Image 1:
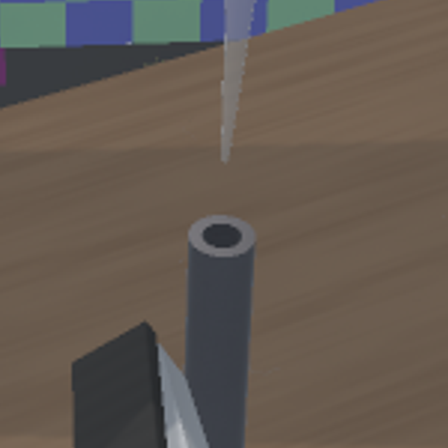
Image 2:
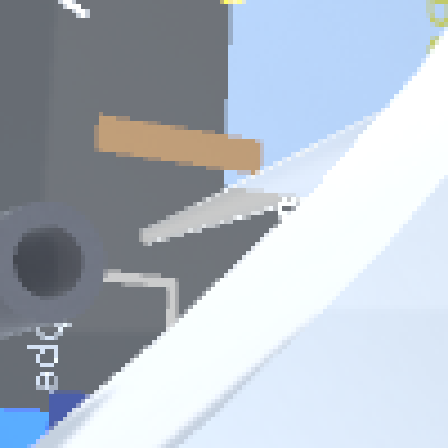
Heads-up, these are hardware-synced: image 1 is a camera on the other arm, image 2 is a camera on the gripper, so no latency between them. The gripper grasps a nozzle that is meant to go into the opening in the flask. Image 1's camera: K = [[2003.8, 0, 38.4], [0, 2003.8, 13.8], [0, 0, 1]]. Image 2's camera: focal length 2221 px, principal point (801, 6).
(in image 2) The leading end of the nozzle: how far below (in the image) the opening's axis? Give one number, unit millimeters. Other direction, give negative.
0.5
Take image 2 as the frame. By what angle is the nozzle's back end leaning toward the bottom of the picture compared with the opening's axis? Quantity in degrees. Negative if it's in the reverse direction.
-2.3
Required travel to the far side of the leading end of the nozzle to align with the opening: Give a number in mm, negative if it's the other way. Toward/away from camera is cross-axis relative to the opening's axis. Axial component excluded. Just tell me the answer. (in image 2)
-0.6
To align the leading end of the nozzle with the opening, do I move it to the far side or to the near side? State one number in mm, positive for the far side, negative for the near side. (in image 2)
-0.6
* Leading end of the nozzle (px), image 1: (224, 159)
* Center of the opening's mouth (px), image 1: (222, 235)
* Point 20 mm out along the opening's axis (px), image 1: (226, 137)
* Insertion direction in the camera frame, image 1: [0.01, 0.85, 0.53]
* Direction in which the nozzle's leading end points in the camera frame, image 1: [-0.03, 0.85, 0.53]
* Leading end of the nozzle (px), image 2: (147, 236)
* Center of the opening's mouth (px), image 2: (48, 261)
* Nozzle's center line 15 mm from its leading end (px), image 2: (242, 199)
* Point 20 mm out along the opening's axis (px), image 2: (163, 226)
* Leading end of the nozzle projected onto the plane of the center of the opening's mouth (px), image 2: (56, 264)
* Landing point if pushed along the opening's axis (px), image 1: (221, 238)
